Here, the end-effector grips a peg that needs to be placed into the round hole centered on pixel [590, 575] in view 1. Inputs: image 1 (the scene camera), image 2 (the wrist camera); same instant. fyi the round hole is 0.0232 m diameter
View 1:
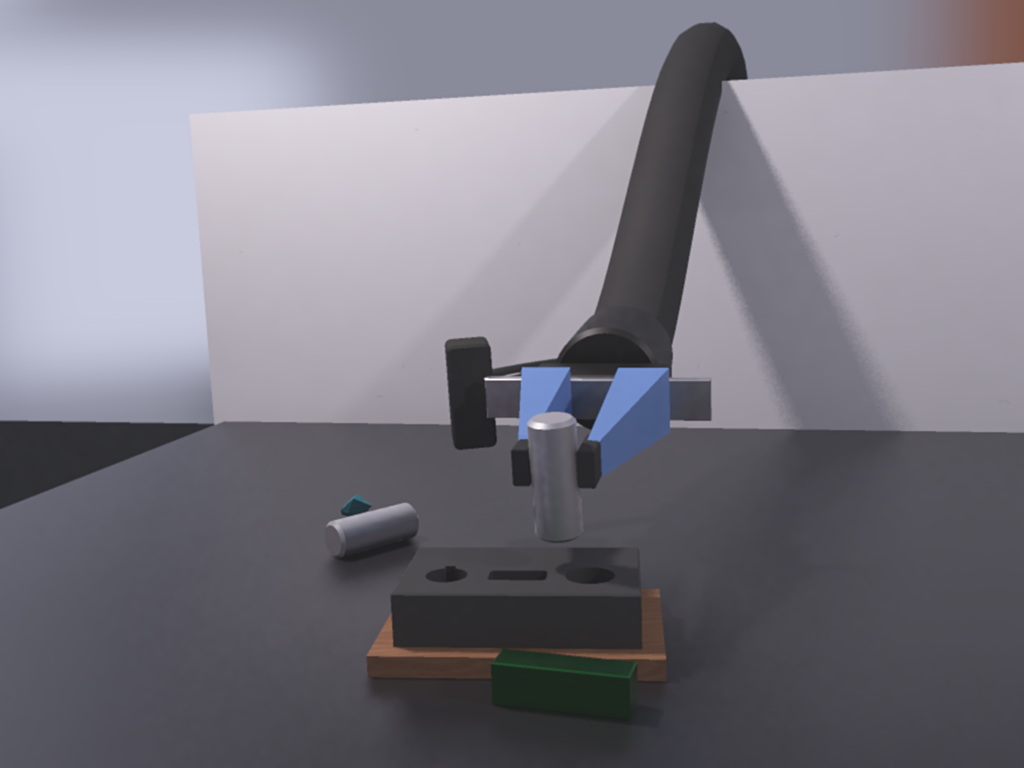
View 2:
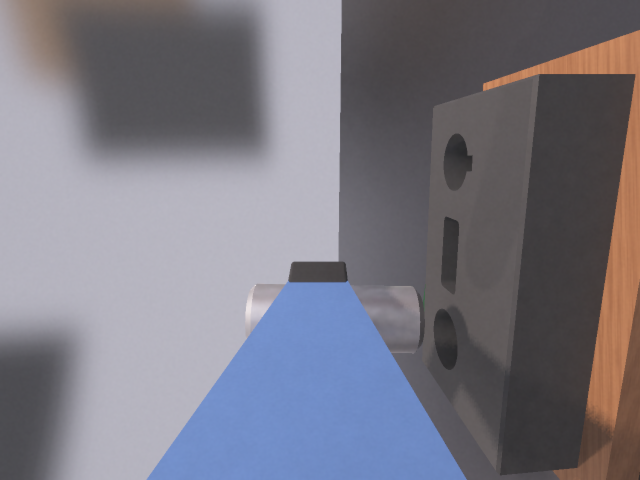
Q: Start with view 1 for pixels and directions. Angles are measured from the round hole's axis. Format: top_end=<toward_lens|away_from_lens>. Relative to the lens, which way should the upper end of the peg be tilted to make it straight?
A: top_end=away_from_lens
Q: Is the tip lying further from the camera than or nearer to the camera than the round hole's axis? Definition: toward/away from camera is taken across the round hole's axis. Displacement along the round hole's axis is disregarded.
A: Further
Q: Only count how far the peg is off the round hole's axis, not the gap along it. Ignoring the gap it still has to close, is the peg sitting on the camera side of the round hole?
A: No
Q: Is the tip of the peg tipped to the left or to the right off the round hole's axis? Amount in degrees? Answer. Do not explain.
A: Right, 2°
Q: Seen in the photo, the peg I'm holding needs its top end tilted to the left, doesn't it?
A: No
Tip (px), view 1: [559, 535]
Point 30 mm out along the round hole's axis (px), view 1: [588, 512]
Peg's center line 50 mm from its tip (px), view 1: [552, 434]
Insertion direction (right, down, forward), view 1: [0.03, 0.99, 0.16]
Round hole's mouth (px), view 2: [444, 338]
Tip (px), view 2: [417, 319]
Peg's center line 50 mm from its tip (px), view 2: [273, 316]
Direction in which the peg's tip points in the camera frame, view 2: [1.00, 0.02, 0.01]
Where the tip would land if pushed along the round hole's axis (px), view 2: [460, 316]
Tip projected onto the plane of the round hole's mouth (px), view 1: [560, 566]
